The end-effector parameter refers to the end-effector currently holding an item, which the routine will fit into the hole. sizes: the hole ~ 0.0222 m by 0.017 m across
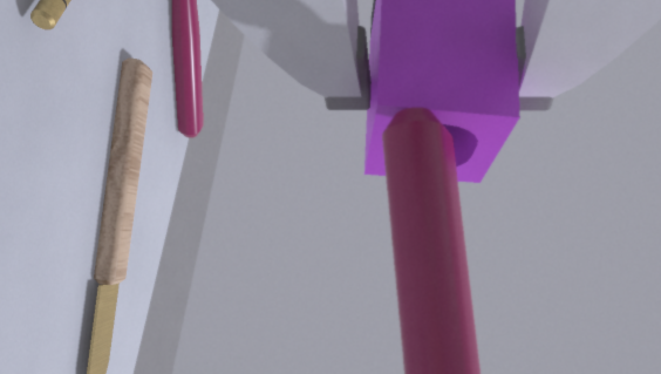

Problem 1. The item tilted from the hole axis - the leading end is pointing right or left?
left
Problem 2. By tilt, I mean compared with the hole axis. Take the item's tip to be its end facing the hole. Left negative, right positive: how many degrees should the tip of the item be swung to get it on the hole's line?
7°
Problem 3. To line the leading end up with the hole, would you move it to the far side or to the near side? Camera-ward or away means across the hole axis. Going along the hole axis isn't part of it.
far side
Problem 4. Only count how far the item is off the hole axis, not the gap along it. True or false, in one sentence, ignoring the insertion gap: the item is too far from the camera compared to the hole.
False, it is not too far from the camera.
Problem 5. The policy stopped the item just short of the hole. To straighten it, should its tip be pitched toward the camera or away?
Its tip should be pitched away from the camera.
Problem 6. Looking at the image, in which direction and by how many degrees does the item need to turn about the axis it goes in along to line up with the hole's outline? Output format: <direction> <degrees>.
clockwise 27
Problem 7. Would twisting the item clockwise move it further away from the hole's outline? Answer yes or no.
No
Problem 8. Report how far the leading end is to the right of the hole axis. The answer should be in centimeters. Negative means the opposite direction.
-0.39
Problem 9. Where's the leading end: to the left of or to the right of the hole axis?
left
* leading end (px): (415, 117)
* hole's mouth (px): (434, 148)
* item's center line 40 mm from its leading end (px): (438, 328)
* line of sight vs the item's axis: 68 deg
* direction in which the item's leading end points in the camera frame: [-0.10, -0.97, 0.22]
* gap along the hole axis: 0.13 cm
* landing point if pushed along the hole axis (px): (416, 111)
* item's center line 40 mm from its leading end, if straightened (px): (412, 326)
